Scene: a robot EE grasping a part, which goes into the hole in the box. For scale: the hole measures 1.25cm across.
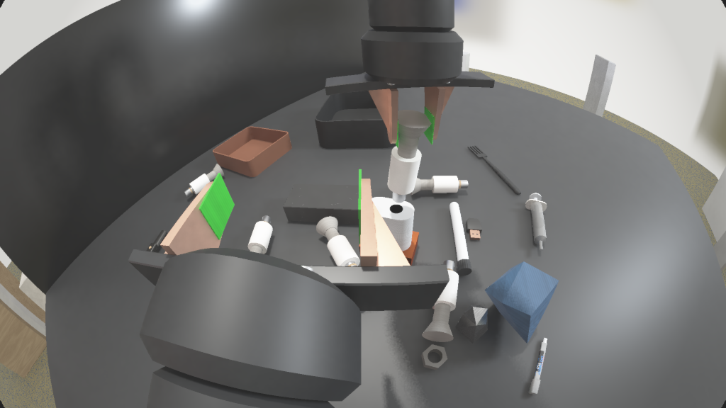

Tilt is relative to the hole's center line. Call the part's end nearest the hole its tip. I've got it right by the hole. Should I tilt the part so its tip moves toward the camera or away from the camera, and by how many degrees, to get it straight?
Tip toward the camera, 4°
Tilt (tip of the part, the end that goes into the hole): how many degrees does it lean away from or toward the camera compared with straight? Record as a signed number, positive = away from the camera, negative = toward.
4°
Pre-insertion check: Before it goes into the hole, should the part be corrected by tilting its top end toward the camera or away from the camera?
Its top end should be tilted 4° away from the camera.
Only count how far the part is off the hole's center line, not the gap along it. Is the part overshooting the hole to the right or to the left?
right
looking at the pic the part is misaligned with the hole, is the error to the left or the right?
to the right
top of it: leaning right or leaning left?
right
